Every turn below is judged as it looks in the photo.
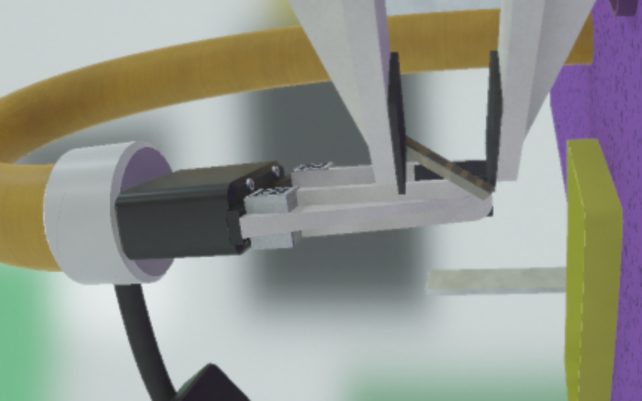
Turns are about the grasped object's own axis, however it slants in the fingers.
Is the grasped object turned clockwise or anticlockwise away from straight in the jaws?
Clockwise

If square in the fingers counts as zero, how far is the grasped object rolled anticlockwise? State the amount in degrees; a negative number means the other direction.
-31
